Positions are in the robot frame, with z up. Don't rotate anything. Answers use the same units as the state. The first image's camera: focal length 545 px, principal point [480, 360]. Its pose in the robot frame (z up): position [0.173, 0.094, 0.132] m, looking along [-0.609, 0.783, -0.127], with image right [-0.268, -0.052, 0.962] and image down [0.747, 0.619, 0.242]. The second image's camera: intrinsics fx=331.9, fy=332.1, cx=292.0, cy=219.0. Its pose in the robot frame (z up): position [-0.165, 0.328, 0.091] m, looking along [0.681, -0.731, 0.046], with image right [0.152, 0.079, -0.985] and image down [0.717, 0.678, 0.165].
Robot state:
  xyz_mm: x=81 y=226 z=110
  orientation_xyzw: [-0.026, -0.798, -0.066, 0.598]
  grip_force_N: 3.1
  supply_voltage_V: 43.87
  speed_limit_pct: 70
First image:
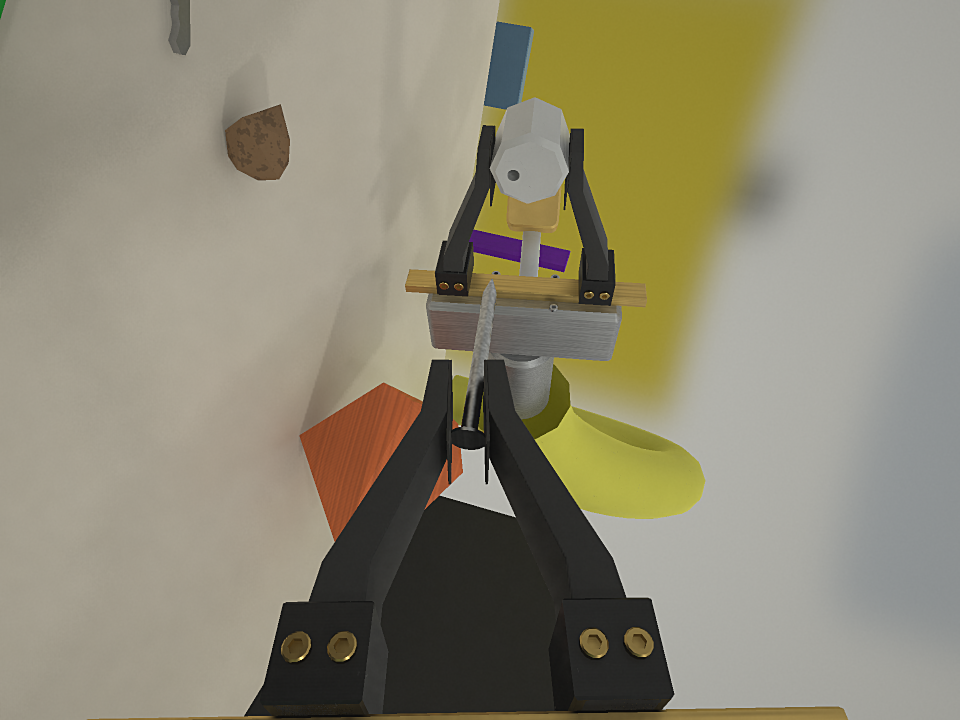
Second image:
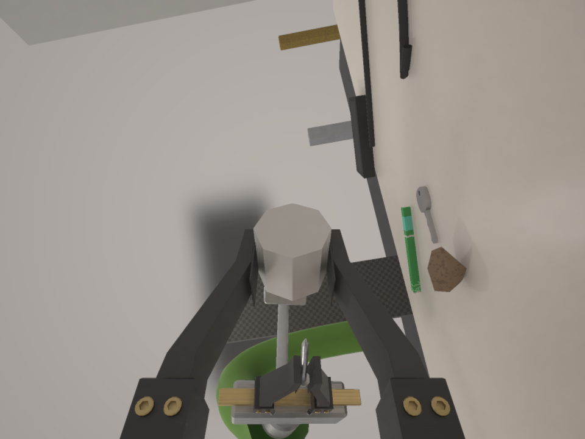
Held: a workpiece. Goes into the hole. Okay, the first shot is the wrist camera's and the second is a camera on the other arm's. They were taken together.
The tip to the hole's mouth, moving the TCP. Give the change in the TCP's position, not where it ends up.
x=-68 y=3 z=-8
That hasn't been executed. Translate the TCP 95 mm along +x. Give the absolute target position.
x=176 y=226 z=110
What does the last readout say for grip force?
3.1 N
